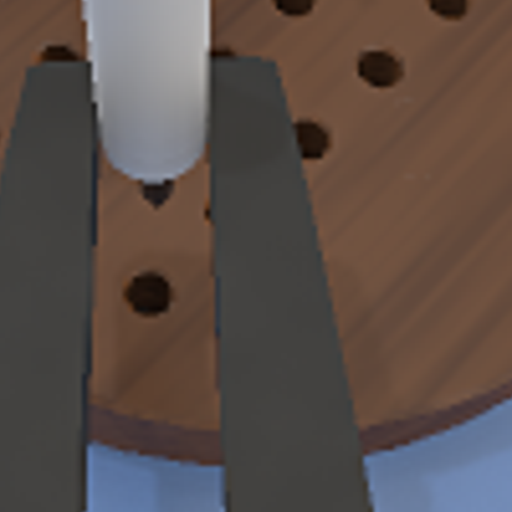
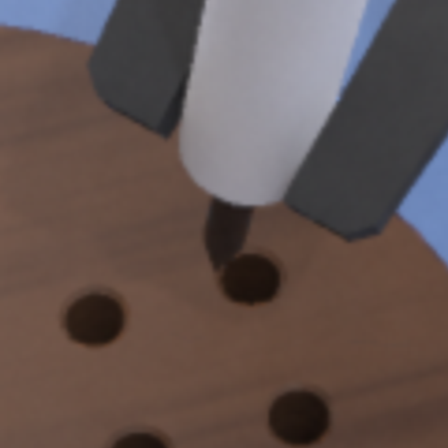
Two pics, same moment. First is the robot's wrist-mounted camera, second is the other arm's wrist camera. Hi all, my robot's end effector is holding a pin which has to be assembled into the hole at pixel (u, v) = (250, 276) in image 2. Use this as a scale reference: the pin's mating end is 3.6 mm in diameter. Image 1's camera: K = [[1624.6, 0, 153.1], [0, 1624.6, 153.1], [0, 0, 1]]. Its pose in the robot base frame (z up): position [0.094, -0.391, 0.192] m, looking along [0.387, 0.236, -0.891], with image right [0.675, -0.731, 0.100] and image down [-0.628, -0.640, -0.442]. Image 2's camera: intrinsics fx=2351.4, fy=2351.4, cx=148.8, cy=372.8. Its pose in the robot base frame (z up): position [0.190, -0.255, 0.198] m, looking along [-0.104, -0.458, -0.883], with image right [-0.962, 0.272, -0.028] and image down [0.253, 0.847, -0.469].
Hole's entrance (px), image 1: (149, 292)
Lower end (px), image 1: (158, 207)
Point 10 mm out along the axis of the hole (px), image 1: (158, 259)
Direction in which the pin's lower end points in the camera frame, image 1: [0.02, 0.41, 0.91]
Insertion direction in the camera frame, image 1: [-0.10, 0.44, 0.89]
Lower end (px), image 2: (216, 268)
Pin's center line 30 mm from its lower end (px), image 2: (266, 73)
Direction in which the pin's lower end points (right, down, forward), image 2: [-0.10, 0.44, 0.89]
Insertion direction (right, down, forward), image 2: [0.03, 0.47, 0.88]
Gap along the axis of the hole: 1.05 cm
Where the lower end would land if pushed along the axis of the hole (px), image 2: (216, 328)
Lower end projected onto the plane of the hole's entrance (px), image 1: (149, 243)
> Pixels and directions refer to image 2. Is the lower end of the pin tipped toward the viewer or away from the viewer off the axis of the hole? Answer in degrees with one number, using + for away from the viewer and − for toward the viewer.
2
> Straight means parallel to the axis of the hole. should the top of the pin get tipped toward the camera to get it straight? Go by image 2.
no
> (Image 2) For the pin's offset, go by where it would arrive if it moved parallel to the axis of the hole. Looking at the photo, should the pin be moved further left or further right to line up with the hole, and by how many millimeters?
Further right, 3.0 mm
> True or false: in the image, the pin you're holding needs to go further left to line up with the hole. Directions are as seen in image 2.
False
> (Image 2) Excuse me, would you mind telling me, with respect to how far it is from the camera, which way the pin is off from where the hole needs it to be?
Too near the camera
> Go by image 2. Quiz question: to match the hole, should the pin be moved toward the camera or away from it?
Away from it
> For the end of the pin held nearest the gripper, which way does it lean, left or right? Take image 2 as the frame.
right
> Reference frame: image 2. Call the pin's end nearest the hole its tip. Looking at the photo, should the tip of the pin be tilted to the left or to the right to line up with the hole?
To the right.
